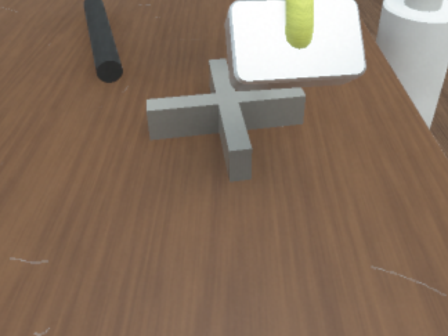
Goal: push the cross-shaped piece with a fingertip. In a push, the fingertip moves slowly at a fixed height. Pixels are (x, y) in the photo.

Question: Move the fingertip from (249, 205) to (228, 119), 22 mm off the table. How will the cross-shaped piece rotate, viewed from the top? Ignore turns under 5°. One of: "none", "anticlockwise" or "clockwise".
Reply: none
